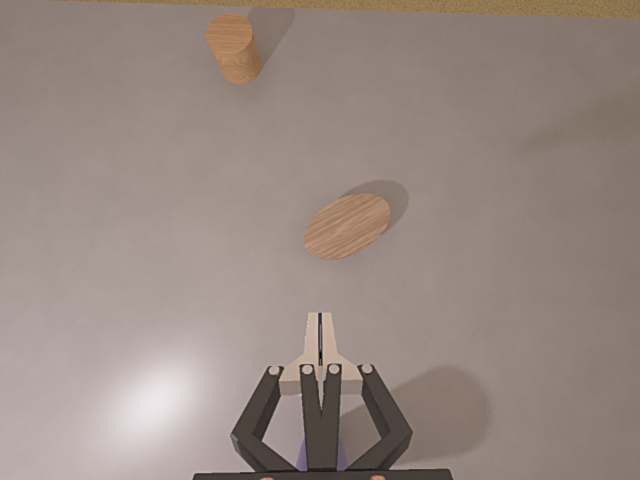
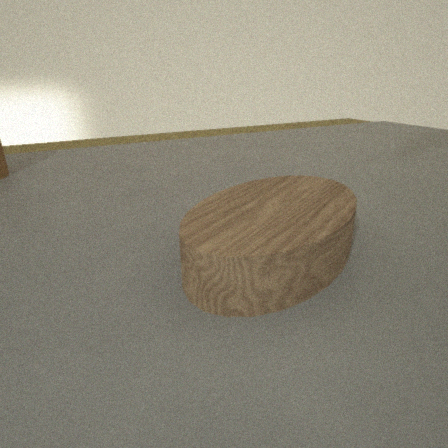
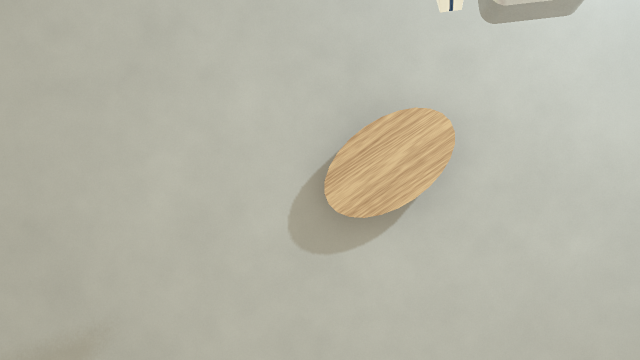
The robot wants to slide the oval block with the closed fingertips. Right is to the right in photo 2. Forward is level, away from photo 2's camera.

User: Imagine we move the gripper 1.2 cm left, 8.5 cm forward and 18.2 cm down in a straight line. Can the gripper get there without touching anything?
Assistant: No
